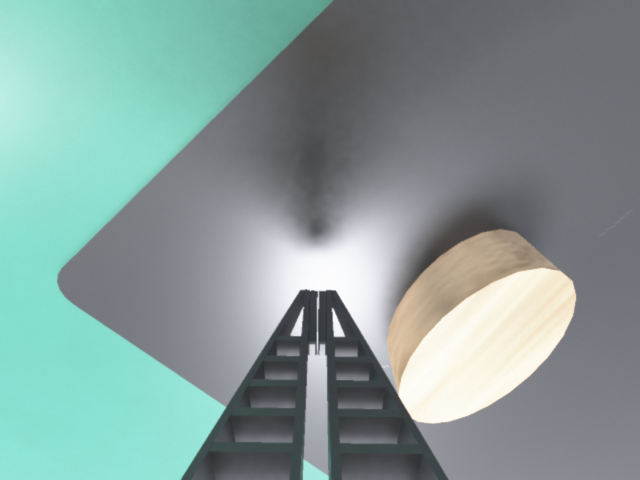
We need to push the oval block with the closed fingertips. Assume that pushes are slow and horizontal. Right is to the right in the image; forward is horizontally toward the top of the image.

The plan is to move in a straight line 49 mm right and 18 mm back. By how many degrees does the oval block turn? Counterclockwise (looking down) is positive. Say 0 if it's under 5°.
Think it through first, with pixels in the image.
The push goes from (318, 295) to (464, 338).
In the image, it goes mostly right.
The center of mass is at (464, 331). Projected to the push's height, it's at (468, 338).
The push's line passes through the center of mass.
Pushing right, through the center of mass, slides it with almost no turn.
Answer: 0
